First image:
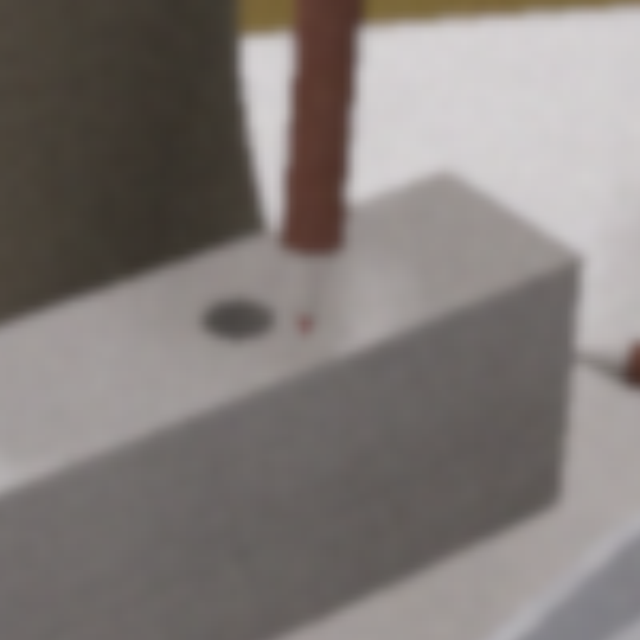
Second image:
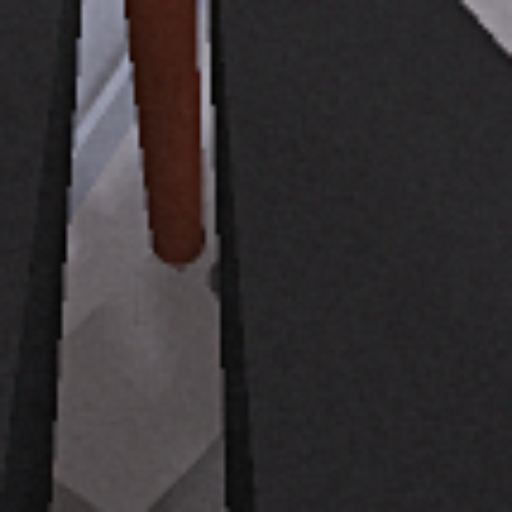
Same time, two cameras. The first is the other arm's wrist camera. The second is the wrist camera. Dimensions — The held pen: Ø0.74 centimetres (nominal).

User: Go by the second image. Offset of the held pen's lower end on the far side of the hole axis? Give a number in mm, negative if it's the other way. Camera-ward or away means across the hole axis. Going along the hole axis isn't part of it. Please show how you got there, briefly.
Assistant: The second image: leading end at (180, 271), hole at (237, 277)
The first image: leading end at (304, 335), hole at (238, 319)
Let g be the gap along the axis, d the offset away from the second image's camera, and s the offset to the right in the second image
s ≈ -8.2 mm
In the second image it looks 0.6 mm out along the axis: 0.51 g + 0.86 d + 0.04 s = 0.6
In the first image it looks -1.9 mm out along the axis: 0.83 g - 0.51 d + 0.2 s = -1.9
Solving: g = 0.3 mm, d = 0.9 mm
Answer: 0.9
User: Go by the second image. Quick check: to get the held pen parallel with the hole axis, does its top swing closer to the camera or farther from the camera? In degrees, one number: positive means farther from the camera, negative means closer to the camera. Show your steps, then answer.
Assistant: If it were straight, the held pen would be seen about 31° from end-on
It's seen about 22° from end-on
Its top leans 31 - 22 = 9° closer to the camera, so its leading end points farther from the camera
Answer: 9
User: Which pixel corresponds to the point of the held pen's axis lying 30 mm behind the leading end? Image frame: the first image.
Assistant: (324, 80)
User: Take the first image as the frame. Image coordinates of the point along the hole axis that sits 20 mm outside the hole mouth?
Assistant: (235, 165)
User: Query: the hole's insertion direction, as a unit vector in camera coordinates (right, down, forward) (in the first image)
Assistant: [0.02, 0.86, 0.51]
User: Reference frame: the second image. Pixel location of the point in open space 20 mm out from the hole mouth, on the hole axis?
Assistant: (241, 207)
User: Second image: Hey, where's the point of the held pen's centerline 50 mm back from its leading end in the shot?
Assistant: (168, 117)
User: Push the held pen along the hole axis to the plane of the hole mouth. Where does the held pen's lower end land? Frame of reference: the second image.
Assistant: (180, 272)
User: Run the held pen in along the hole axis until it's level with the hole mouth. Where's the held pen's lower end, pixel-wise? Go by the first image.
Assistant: (304, 337)
